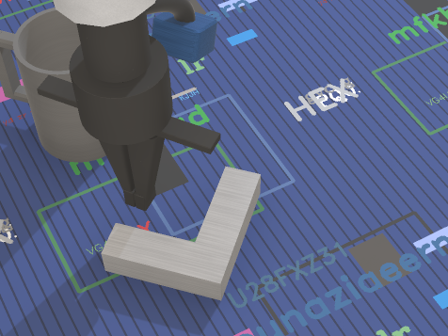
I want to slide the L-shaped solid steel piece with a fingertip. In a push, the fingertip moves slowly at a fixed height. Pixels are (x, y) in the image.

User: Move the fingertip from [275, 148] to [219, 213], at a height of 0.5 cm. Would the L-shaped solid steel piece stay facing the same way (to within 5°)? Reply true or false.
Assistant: true
